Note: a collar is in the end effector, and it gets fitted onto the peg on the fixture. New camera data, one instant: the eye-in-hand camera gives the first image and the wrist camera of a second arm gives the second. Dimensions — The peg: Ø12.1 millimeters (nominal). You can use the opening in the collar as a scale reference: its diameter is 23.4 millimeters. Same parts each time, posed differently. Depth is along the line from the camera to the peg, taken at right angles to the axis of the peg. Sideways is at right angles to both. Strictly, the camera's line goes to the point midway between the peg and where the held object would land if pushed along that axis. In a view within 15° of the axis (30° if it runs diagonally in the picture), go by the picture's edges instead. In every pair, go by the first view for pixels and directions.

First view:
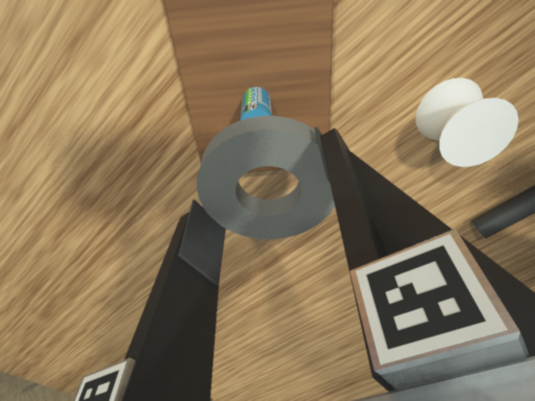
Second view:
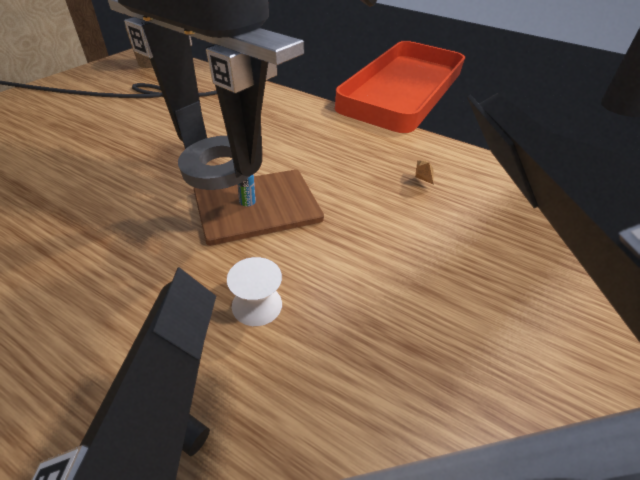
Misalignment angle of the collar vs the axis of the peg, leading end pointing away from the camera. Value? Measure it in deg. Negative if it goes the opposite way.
-6
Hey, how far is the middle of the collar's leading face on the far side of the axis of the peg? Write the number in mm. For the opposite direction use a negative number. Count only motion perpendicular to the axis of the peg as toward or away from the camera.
16.1
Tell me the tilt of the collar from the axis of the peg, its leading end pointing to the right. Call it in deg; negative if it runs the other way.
2
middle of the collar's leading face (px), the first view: (268, 176)
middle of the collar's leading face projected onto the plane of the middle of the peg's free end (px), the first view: (267, 162)
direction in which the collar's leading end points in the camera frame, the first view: [0.01, -0.68, 0.73]

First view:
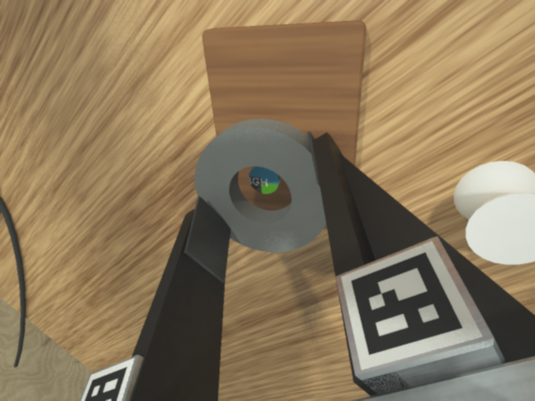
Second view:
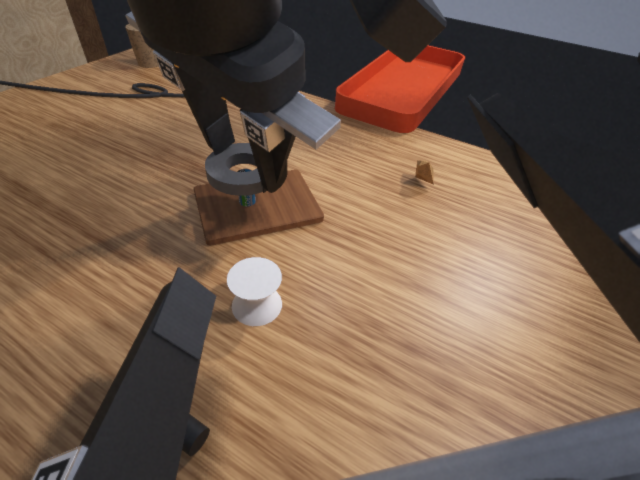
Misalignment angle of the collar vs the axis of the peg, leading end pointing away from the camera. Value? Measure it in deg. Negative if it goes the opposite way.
0
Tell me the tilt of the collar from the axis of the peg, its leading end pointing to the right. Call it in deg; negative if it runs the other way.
0
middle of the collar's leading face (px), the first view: (266, 184)
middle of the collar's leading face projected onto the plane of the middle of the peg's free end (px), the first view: (268, 182)
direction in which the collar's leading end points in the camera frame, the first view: [0.29, -0.51, 0.81]

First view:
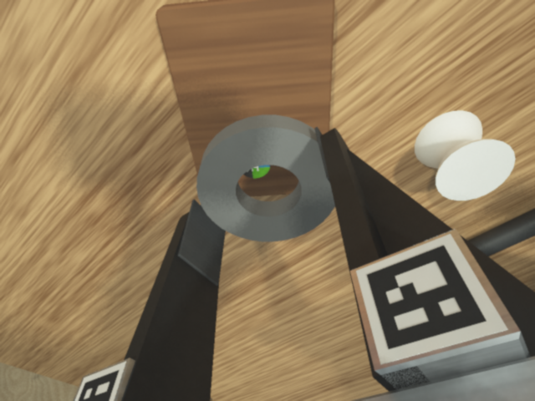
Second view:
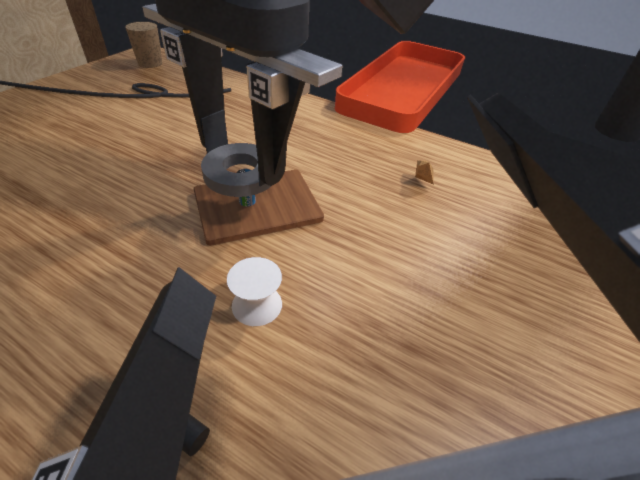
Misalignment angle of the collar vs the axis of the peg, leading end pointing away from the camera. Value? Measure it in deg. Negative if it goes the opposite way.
0
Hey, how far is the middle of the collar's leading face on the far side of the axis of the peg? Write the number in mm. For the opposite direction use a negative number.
2.9
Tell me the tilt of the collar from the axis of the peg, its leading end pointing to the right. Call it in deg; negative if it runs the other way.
0
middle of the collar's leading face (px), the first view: (268, 177)
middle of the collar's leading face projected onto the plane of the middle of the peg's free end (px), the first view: (268, 171)
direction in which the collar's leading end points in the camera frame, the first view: [0.00, -0.64, 0.77]
